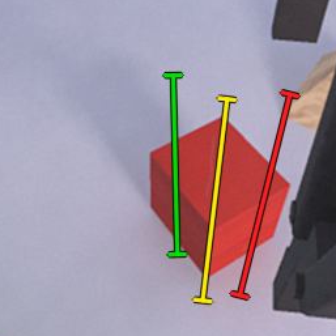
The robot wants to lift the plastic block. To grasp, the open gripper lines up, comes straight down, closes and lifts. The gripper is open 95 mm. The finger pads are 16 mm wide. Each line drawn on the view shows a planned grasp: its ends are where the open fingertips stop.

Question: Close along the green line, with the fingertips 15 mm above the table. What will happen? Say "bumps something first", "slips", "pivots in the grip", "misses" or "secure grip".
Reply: slips
